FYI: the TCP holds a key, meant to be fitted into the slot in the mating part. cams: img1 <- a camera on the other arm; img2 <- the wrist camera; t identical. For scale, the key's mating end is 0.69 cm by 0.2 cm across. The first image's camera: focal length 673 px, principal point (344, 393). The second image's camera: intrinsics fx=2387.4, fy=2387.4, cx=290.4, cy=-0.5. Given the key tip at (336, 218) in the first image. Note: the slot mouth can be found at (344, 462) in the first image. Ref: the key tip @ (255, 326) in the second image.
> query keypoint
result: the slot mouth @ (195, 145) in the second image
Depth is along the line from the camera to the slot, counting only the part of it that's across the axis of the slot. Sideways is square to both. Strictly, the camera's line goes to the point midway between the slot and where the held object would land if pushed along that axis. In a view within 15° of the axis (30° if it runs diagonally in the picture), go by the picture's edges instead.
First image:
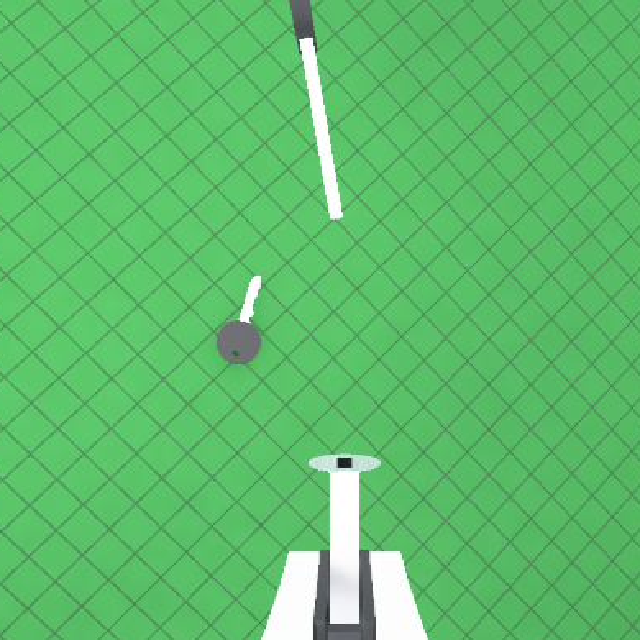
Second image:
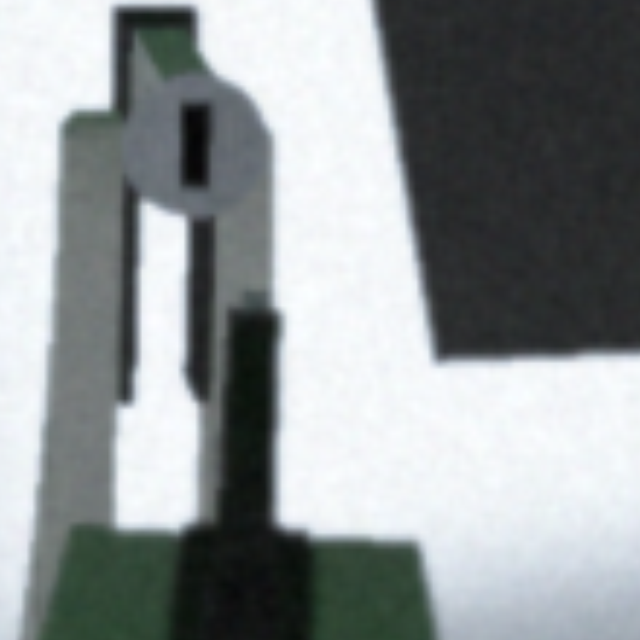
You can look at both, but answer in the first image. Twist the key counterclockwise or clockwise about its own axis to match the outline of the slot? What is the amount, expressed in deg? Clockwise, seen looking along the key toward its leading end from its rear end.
1° counterclockwise
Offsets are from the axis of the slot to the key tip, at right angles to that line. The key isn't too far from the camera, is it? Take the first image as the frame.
No, it isn't.
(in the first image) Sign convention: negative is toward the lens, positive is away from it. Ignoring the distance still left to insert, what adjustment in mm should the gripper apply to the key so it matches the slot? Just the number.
3
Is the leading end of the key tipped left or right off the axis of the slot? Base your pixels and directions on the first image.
right
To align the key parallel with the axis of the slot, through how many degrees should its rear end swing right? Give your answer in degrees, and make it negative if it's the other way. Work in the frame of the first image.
10
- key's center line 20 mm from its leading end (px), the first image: (315, 92)
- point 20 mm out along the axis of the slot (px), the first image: (344, 350)
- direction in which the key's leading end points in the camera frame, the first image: [0.17, 0.98, 0.14]
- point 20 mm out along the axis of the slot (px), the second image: (229, 204)
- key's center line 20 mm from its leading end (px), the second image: (250, 422)
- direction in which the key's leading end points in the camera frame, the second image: [0.00, -0.16, 0.99]
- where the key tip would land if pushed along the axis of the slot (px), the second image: (179, 178)
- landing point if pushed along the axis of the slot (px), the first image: (336, 466)
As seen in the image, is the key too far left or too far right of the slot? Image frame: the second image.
Too far left
